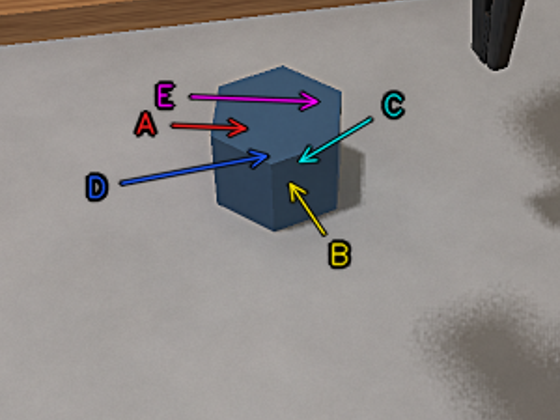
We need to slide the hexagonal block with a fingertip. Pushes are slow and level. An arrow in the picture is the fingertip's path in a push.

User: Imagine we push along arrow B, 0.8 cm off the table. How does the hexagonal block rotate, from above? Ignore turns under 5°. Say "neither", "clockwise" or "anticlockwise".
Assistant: neither
